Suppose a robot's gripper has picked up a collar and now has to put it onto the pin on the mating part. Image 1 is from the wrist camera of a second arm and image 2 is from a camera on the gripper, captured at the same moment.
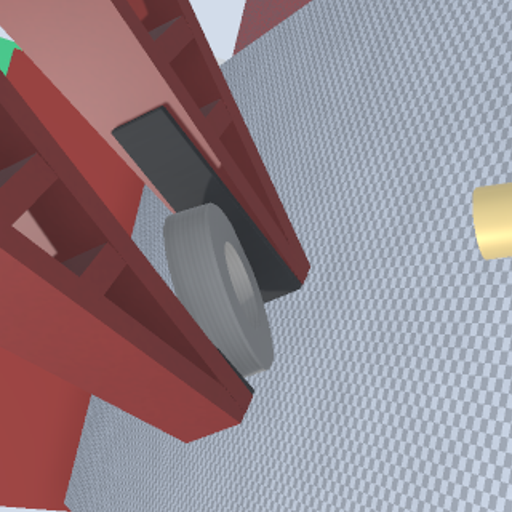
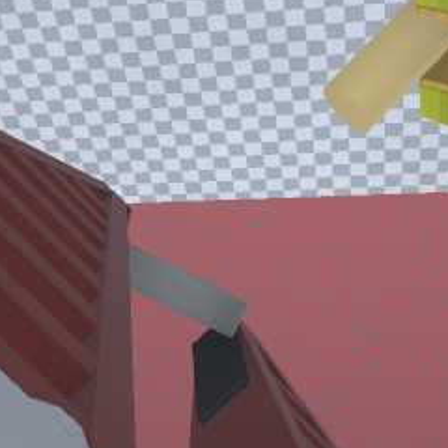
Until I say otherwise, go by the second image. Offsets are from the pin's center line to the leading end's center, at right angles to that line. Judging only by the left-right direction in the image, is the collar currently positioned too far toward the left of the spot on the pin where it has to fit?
Yes

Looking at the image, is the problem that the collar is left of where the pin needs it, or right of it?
It's left of it.

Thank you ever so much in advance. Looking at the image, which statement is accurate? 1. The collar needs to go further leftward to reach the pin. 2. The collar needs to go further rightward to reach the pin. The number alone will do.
2

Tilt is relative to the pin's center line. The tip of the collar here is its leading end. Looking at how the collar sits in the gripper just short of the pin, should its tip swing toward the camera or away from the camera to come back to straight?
Its tip should swing 4° away from the camera.

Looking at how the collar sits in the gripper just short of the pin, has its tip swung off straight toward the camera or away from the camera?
Its tip has swung 4° toward the camera.

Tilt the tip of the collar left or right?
Right

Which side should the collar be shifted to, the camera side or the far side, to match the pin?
The camera side, 4.5 mm.

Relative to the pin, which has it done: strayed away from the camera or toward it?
away
